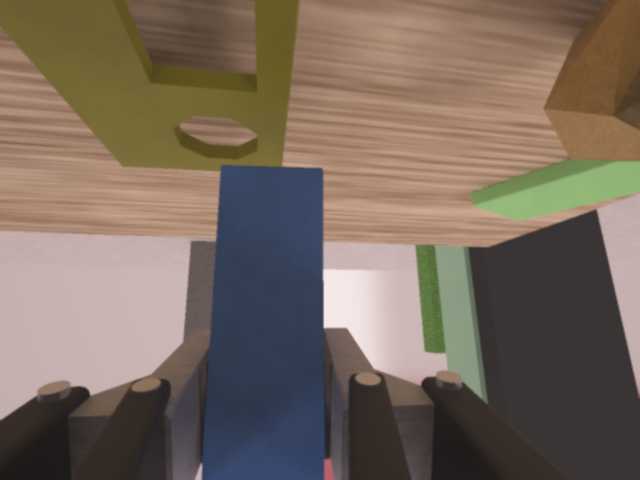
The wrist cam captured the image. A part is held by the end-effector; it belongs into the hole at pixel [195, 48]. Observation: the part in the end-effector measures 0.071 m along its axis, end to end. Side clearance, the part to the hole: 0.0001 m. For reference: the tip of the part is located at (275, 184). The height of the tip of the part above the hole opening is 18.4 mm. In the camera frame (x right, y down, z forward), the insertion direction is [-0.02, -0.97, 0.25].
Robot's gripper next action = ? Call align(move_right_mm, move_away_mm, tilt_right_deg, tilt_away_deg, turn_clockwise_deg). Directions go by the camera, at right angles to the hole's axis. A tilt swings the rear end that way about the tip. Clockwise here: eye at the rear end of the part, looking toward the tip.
align(-20.4, -26.0, 0, -2, 5)

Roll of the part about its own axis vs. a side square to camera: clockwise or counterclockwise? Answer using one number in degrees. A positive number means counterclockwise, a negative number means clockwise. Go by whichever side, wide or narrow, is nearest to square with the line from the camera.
+3
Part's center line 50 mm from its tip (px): (270, 369)
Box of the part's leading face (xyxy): [223, 164, 321, 198]
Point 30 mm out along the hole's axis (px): (183, 178)
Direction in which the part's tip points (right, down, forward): [0.00, -0.98, 0.21]
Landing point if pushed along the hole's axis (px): (276, 126)
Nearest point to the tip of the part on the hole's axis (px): (188, 124)
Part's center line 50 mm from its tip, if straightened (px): (272, 371)
